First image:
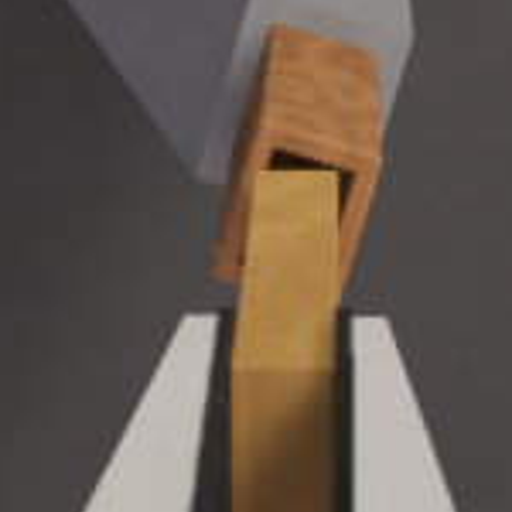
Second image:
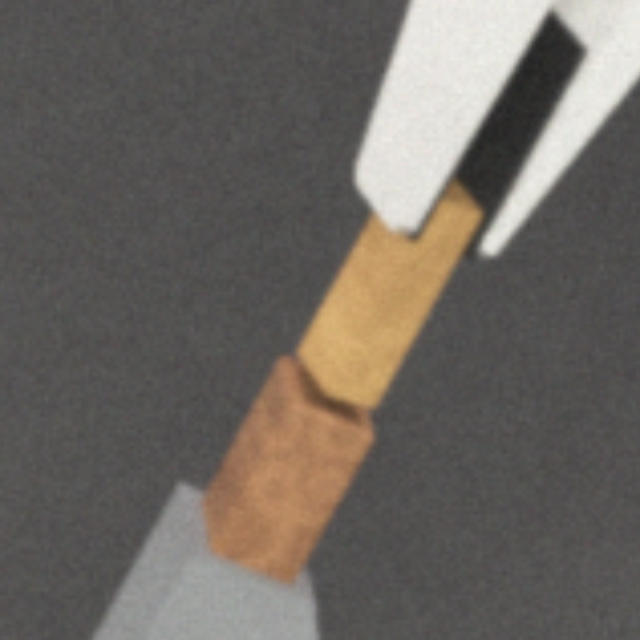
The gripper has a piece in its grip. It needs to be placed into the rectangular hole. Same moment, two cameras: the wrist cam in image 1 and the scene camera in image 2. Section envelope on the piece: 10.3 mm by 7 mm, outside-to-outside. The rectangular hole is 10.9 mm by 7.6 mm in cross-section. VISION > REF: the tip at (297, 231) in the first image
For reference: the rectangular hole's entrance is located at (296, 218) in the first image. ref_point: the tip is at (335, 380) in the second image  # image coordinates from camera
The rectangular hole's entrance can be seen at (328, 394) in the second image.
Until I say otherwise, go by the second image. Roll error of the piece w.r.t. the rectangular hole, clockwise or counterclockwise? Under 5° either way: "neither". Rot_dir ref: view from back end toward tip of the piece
counterclockwise
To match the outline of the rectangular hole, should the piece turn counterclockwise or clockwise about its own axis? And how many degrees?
17.2° clockwise
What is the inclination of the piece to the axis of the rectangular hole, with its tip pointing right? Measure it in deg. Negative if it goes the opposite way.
0.0
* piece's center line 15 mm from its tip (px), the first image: (290, 331)
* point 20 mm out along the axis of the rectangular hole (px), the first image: (287, 353)
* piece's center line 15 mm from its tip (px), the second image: (392, 277)
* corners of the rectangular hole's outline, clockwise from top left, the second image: (296, 364), (350, 387), (360, 425), (306, 401)
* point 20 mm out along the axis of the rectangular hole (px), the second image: (404, 258)
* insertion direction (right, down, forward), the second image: [-0.47, 0.85, 0.23]
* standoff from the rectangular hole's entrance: 2.1 mm
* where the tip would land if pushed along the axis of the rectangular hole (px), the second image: (327, 394)
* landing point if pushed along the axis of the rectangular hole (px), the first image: (298, 218)
